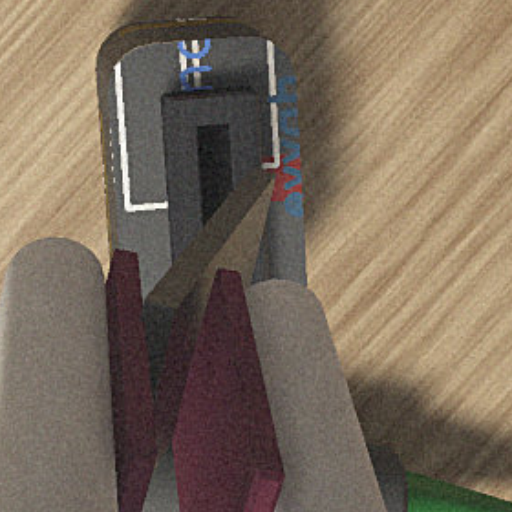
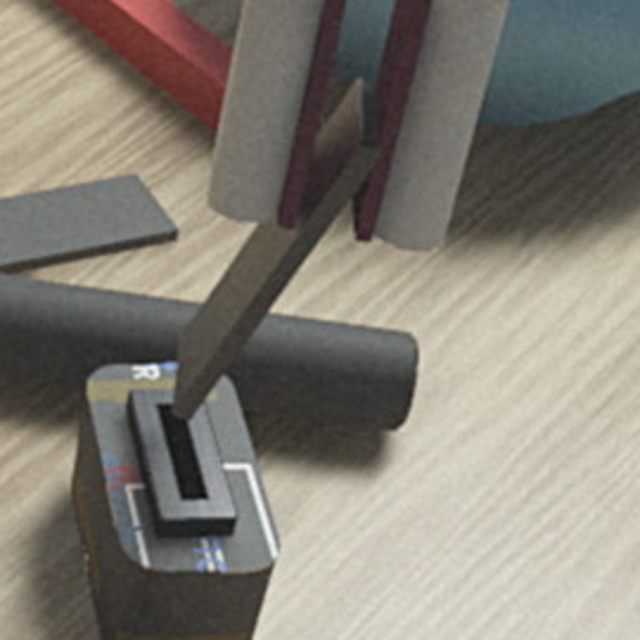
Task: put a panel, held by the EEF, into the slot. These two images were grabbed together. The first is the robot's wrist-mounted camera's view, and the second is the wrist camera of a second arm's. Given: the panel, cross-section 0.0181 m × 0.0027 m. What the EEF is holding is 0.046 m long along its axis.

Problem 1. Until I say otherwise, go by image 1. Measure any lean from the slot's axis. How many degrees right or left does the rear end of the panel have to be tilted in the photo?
20° right.
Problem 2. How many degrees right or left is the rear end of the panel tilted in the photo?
20° left.
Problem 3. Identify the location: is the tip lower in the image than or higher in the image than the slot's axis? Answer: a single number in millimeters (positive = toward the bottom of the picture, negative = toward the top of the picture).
+1.9
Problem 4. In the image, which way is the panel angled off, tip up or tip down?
Tip up
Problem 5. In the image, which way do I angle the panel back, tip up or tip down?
Tip down
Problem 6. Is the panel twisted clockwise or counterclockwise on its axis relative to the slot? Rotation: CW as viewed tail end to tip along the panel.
Clockwise
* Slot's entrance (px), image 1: (218,205)
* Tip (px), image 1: (246,247)
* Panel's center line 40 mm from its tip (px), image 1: (155,379)
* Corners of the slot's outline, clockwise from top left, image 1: (197,126), (229,124), (239,283), (207,286)
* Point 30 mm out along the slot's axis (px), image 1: (262,276)
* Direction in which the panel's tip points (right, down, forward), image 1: [0.27, -0.16, 0.95]
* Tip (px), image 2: (183,379)
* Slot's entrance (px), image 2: (181,450)
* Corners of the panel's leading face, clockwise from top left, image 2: (178,338), (196,346), (189,422), (170,414)
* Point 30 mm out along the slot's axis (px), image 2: (218,285)
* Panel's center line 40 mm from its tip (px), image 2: (342,153)
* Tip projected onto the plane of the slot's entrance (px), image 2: (170,440)
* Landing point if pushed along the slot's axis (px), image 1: (230,221)
